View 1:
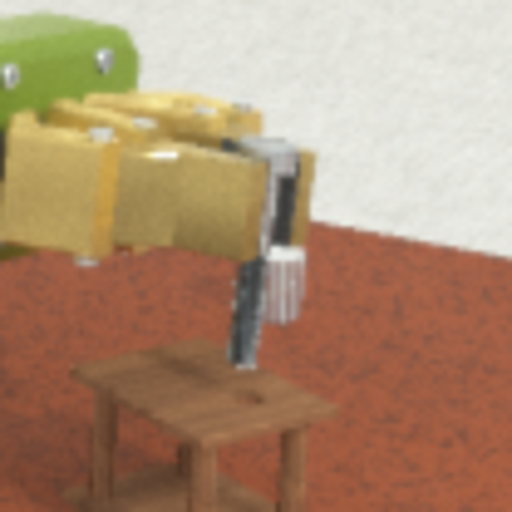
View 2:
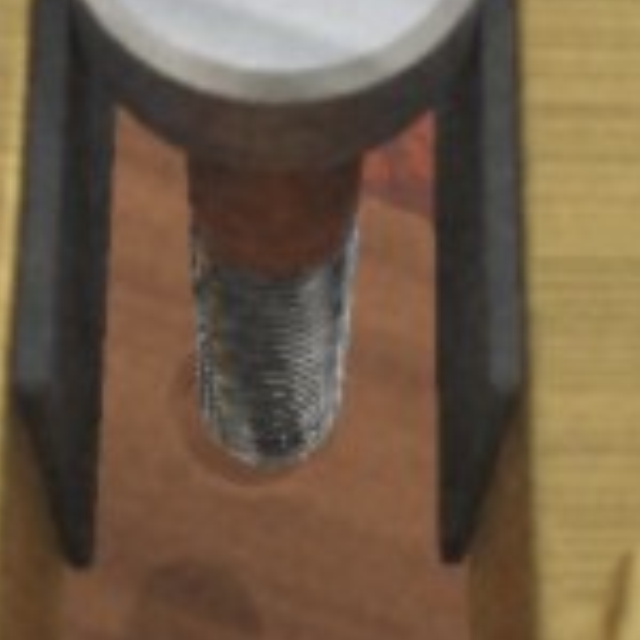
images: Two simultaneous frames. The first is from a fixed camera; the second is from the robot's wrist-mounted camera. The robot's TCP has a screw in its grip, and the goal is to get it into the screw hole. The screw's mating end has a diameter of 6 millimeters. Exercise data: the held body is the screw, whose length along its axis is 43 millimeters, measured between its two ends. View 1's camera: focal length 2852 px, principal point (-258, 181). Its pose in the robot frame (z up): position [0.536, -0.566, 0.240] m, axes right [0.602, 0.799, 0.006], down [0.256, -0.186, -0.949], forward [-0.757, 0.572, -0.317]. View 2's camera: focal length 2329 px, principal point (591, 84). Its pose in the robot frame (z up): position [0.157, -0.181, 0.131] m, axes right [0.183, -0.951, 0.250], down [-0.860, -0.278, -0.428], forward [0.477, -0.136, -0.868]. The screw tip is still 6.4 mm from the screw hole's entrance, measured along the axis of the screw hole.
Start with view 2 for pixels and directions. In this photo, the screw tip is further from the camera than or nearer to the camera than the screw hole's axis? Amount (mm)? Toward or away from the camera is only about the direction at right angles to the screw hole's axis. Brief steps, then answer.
View 2: tip at (270, 400), screw hole at (252, 413)
View 1: tip at (240, 363), screw hole at (245, 396)
Let g be the gap along the axis, d the offset away from view 2's camera, and s the offset to the right in view 2
s ≈ 0.6 mm
In view 2 it looks 0.8 mm out along the axis: 0.32 g + 0.95 d - 0.01 s = 0.8
In view 1 it looks 6.2 mm out along the axis: 0.92 g - 0.29 d - 0.25 s = 6.2
Solving: g = 6.5 mm, d = -1.3 mm
So: 1.3 mm nearer
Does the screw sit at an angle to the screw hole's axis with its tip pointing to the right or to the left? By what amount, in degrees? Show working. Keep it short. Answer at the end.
Tip at (270, 400)
30 mm back along its center line: (276, 107)
If it were straight, that would be at (394, 107)
The difference has a component of 109.0 px to the left
At about 31.86 px/mm, that's 109.0 / 31.86 = 3.4 mm
Its back end leans asin(3.4 / 30) = 7° that way, so its tip points to the right
So: 7 degrees right
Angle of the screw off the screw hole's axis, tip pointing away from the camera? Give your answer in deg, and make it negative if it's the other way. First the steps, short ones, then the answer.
Tip at (270, 400)
30 mm back along its center line: (276, 107)
If it were straight, that would be at (394, 107)
The difference has a component of 41.3 px nearer to the camera
At about 28.42 px/mm, that's 41.3 / 28.42 = 1.5 mm
Its back end leans asin(1.5 / 30) = 3° that way, so its tip points further from the camera
So: 3
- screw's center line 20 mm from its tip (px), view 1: (253, 261)
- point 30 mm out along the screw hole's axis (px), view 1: (255, 248)
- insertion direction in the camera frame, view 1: [-0.01, 0.95, 0.32]
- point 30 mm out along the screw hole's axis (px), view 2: (359, 146)
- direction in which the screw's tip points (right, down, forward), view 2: [-0.13, 0.43, 0.89]
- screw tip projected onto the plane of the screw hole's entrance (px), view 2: (252, 444)
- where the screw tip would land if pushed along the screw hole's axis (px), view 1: (238, 394)
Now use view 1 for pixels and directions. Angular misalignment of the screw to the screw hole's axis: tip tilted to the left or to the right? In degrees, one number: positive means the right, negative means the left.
-3
